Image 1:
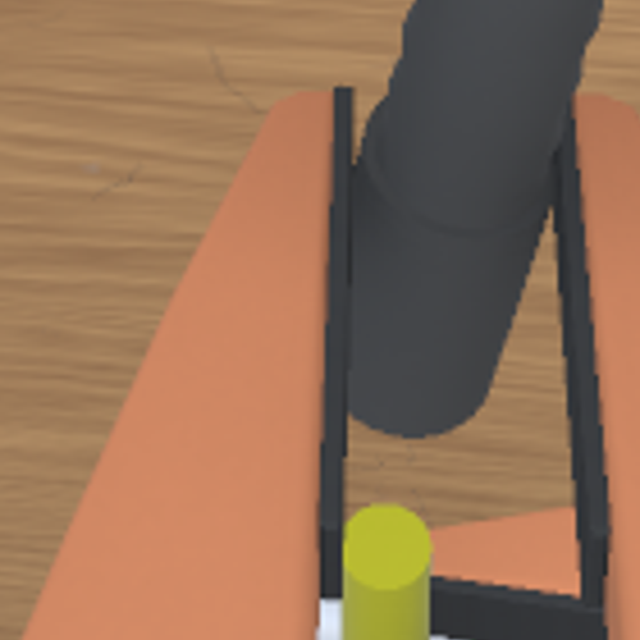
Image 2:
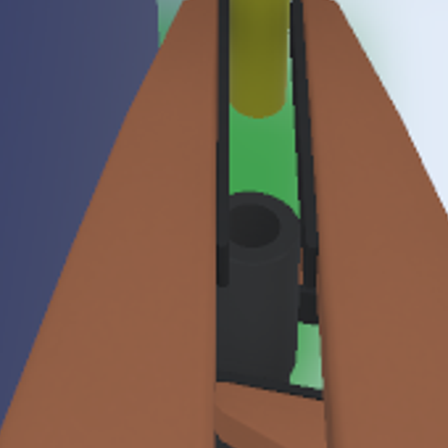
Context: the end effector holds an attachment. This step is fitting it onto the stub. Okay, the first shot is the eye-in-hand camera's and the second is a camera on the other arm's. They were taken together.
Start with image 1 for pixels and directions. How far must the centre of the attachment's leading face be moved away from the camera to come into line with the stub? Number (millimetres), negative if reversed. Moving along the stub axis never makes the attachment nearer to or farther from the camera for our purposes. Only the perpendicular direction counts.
-0.2

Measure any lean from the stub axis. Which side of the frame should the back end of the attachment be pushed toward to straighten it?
Left

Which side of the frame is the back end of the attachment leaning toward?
Right

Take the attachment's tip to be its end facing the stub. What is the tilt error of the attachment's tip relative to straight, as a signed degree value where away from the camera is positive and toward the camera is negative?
+2°
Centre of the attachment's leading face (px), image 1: [402, 356]
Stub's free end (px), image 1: [385, 546]
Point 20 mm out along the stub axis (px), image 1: [384, 382]
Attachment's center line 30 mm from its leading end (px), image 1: [486, 70]
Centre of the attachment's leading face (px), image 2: [251, 225]
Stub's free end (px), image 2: [257, 95]
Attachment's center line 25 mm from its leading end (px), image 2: [249, 368]
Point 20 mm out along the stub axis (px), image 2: [254, 203]
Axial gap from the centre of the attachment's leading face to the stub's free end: 22.7 mm
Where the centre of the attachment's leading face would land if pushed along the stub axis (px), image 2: [254, 102]
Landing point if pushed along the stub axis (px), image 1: [401, 544]

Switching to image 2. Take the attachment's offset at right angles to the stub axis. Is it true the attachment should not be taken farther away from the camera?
No

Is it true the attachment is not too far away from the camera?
Yes
